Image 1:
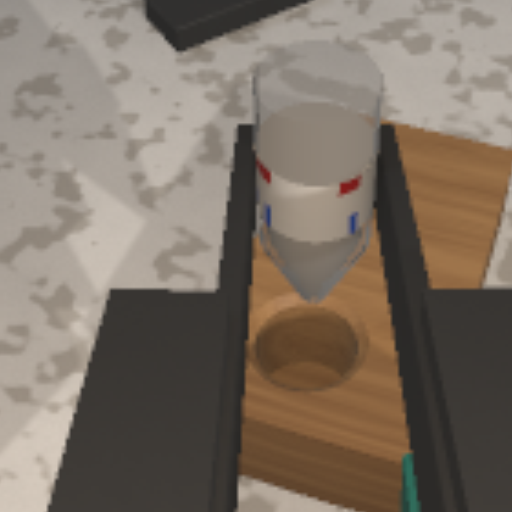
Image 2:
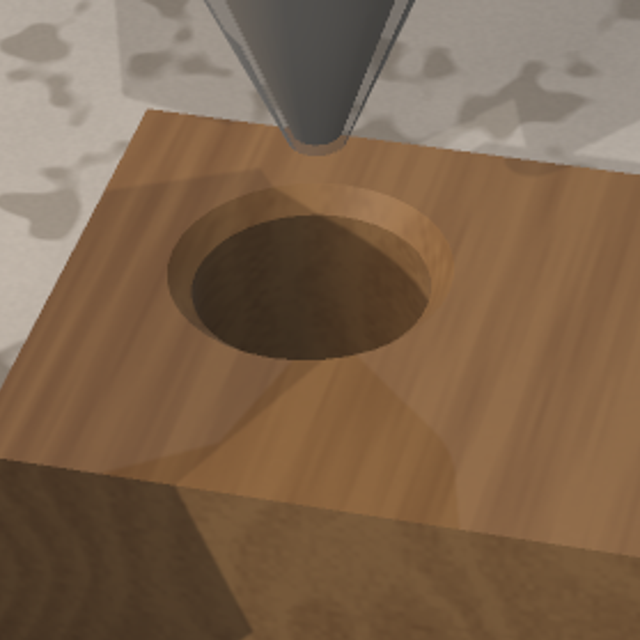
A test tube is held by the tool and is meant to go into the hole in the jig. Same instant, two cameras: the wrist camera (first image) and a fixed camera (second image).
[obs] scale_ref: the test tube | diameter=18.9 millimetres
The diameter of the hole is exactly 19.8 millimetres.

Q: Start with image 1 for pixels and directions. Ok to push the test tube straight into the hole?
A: Not yet. Shift the test tube 1.0 mm left and 1.0 mm to the near side. Then push it straight in.
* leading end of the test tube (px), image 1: [312, 292]
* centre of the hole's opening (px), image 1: [306, 340]
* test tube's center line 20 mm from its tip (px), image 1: [314, 218]
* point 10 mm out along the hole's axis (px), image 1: [307, 309]
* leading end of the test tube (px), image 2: [317, 138]
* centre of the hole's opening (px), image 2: [310, 268]
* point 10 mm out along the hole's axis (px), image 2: [306, 169]
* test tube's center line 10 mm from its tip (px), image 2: [312, 31]
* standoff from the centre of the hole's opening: 13.6 mm
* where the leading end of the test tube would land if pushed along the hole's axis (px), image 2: [323, 275]
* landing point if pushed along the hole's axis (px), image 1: [311, 336]
